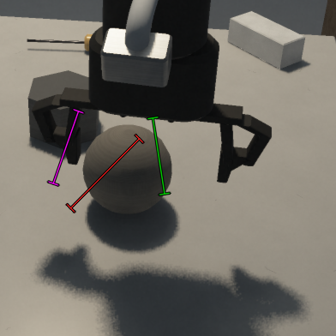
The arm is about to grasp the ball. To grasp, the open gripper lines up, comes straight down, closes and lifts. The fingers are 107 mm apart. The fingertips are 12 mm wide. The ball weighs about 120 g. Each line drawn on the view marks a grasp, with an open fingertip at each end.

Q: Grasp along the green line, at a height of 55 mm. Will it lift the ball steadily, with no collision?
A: No
